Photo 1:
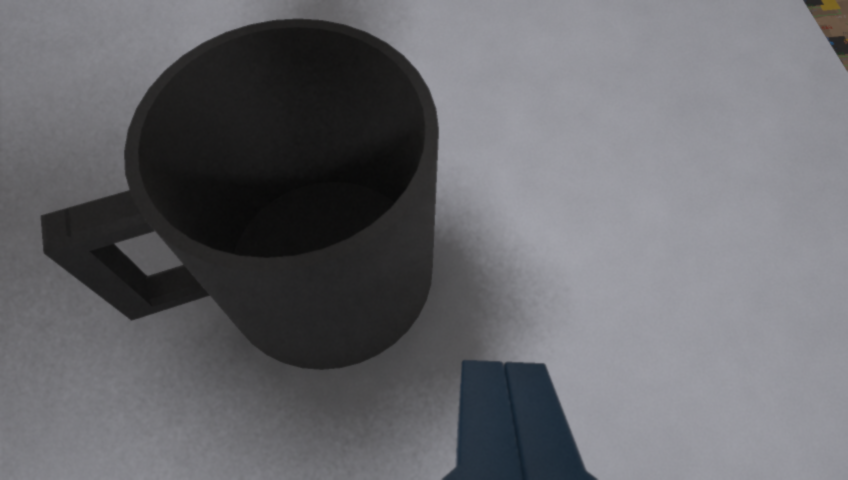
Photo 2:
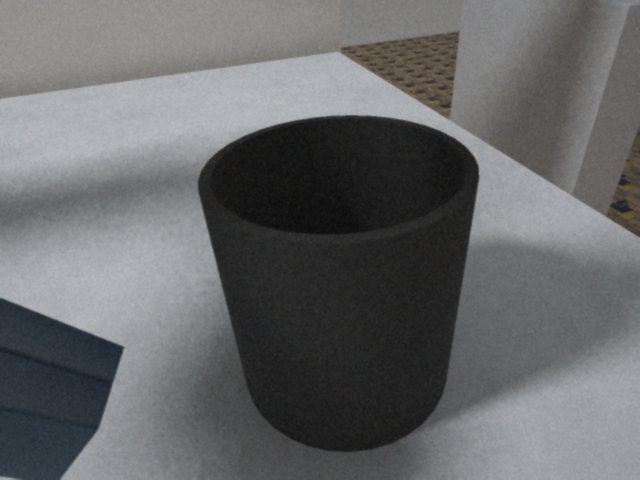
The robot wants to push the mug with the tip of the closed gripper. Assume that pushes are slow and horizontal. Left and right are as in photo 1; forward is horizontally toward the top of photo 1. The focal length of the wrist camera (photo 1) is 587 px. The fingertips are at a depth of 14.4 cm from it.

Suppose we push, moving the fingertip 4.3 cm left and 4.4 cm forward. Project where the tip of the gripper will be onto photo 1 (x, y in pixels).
[337, 238]

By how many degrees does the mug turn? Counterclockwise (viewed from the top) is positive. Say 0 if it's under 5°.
0

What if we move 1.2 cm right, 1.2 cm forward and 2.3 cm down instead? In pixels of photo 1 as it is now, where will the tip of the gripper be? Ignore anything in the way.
[530, 373]

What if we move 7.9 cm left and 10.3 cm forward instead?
[238, 77]

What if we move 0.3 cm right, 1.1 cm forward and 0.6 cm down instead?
[504, 361]

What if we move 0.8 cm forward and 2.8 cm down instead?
[487, 392]

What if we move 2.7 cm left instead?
[390, 399]

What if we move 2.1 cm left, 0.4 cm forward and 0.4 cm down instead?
[415, 387]

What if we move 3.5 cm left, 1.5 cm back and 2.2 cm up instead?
[341, 452]
